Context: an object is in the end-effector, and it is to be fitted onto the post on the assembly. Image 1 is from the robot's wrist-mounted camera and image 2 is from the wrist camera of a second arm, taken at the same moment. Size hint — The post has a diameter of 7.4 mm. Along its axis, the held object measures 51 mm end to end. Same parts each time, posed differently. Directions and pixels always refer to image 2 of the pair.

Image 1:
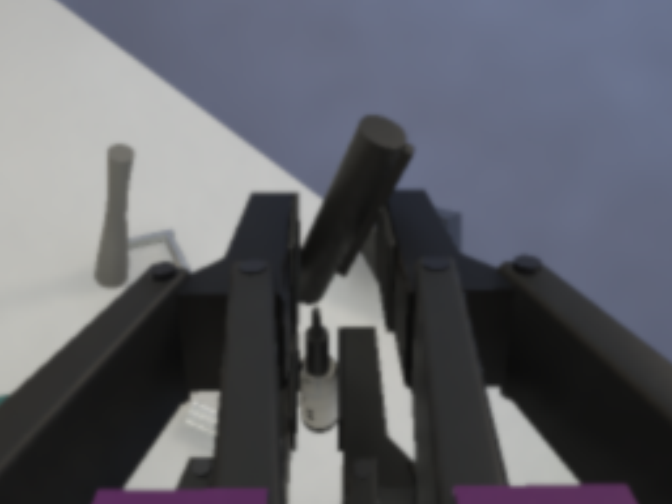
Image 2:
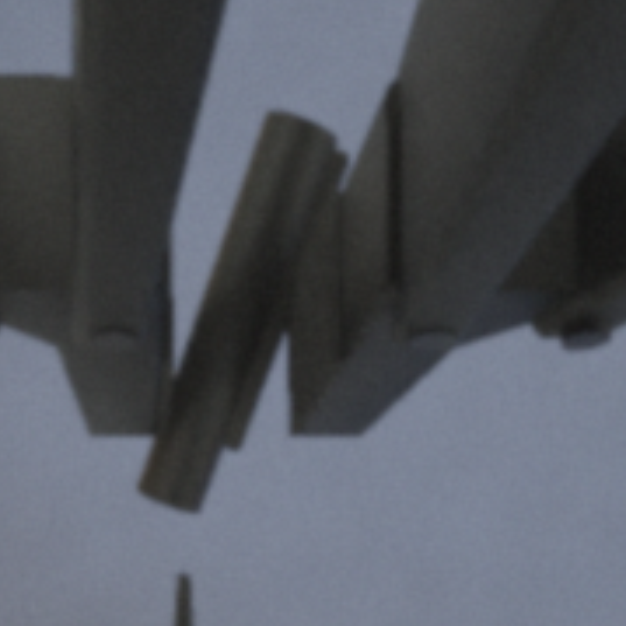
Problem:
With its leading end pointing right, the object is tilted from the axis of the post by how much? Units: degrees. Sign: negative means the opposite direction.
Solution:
-20
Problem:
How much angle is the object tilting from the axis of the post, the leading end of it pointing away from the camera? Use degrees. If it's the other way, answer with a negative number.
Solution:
0
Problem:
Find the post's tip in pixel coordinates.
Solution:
(183, 574)
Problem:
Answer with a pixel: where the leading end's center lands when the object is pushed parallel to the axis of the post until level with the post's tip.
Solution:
(167, 578)

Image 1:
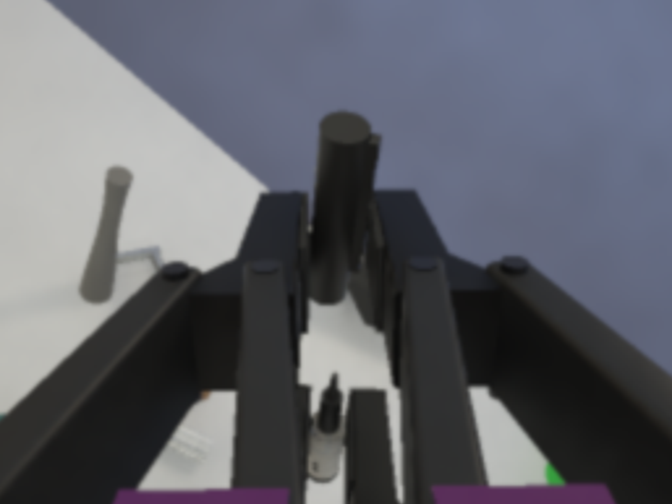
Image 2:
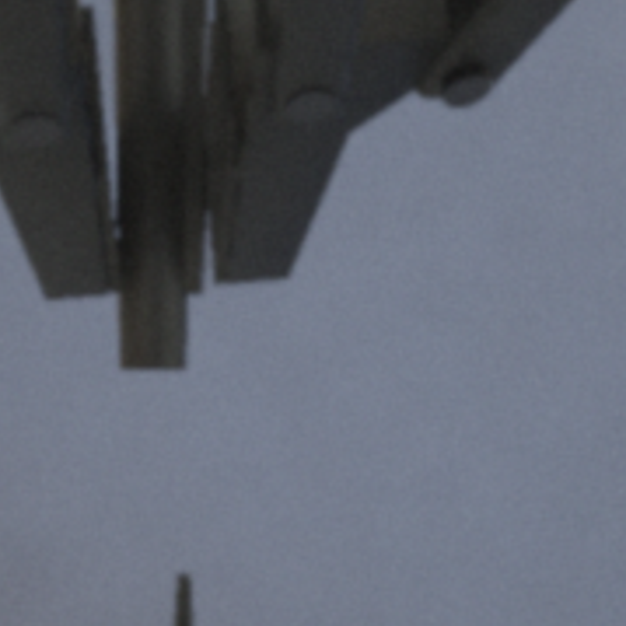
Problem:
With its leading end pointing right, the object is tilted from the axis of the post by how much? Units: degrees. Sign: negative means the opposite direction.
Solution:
0
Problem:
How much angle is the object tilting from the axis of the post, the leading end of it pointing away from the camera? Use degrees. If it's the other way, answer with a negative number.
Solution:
2
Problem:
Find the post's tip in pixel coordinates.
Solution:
(183, 574)
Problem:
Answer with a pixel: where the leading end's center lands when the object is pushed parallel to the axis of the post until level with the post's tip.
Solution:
(153, 567)

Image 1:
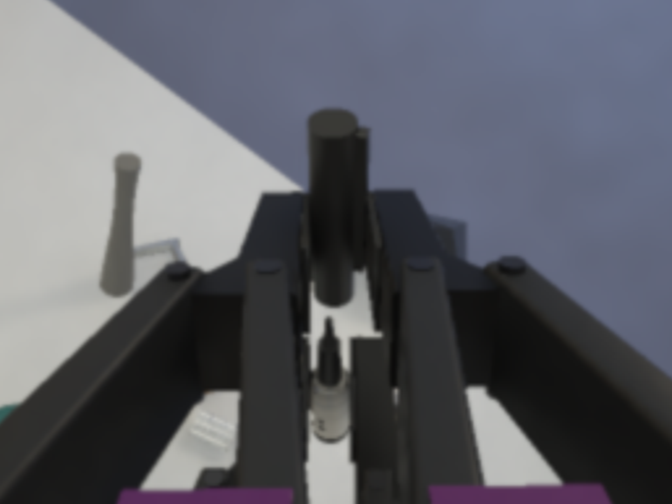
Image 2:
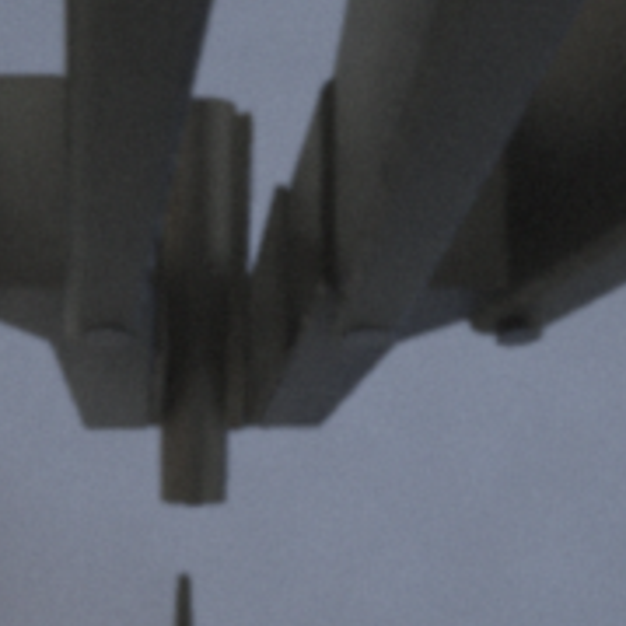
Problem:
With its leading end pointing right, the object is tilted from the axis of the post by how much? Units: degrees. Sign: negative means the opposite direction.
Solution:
0
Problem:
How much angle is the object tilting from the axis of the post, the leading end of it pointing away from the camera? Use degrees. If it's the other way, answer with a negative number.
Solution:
0
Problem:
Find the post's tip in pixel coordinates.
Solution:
(183, 574)
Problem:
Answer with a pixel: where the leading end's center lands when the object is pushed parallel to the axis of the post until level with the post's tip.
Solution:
(192, 575)

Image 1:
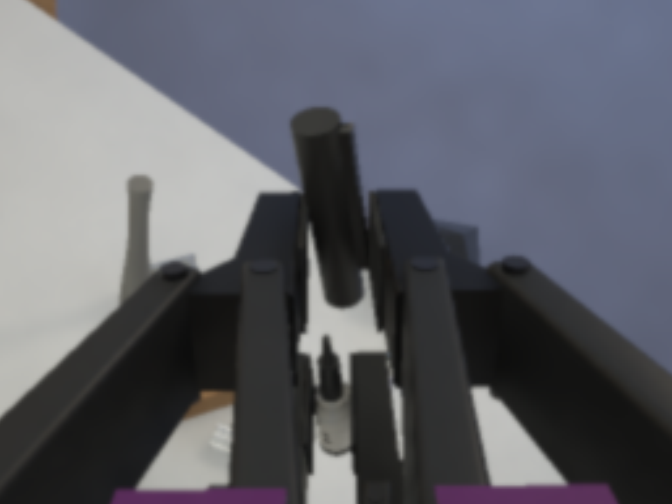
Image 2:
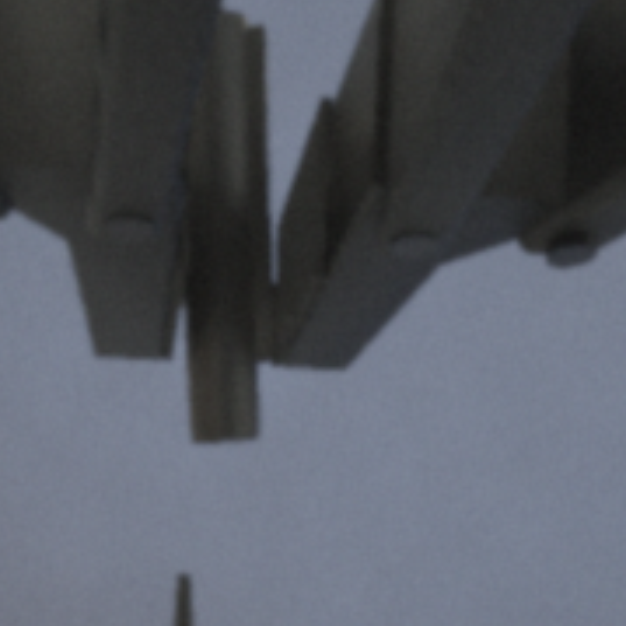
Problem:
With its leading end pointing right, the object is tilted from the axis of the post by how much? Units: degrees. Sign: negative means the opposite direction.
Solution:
4
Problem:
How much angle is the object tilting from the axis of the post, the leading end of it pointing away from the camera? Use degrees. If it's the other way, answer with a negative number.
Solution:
-1
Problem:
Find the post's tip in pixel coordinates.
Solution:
(183, 574)
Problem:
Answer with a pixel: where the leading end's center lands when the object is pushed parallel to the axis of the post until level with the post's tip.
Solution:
(222, 577)

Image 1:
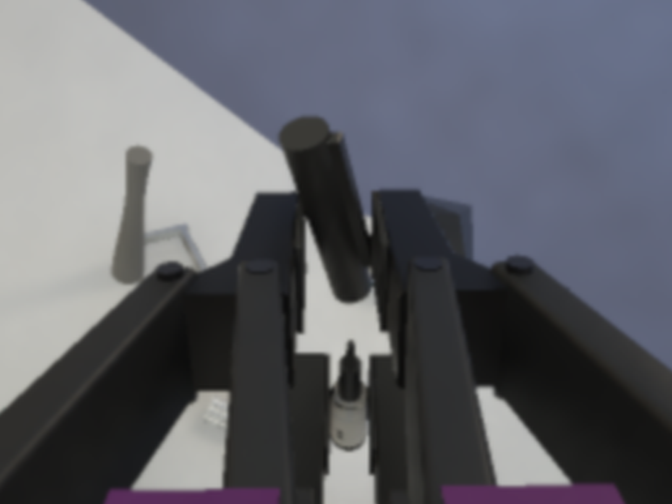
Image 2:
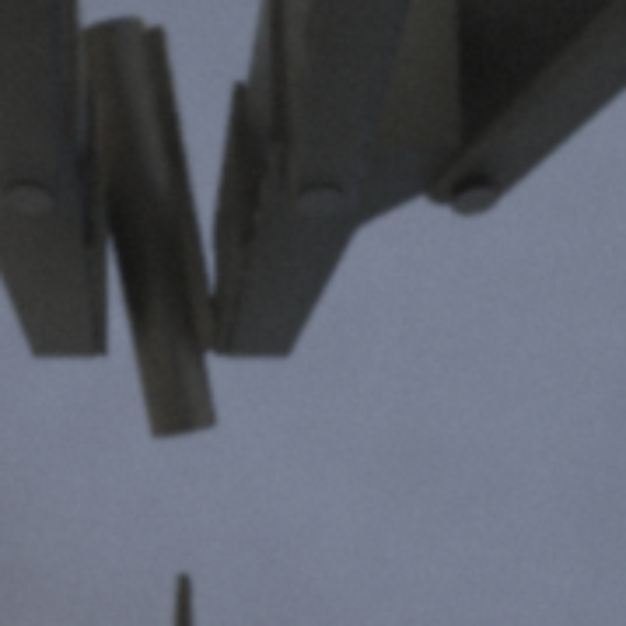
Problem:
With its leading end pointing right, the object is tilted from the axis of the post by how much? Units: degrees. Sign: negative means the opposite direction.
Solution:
12
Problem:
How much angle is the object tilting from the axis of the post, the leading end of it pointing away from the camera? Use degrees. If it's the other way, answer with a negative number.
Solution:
1
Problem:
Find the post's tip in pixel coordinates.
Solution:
(183, 574)
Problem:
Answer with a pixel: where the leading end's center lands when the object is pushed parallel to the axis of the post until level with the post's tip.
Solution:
(183, 571)
